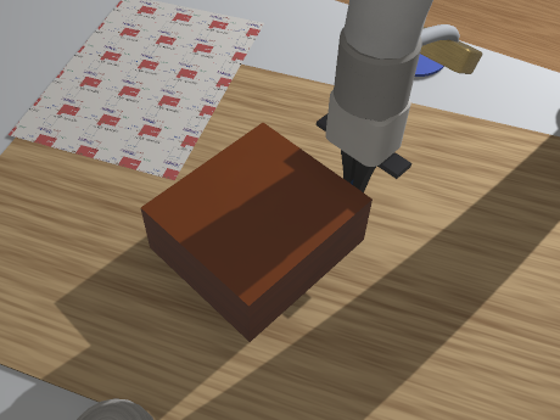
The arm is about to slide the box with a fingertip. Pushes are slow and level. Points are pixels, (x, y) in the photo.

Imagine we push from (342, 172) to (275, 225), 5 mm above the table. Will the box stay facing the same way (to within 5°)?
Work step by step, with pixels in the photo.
In the photo, it goes mostly left.
The center of mass is at (256, 224). Projected to the push's height, it's at (257, 240).
The push's line passes through the center of mass.
Pushing left, through the center of mass, slides it with almost no turn.
Answer: Yes
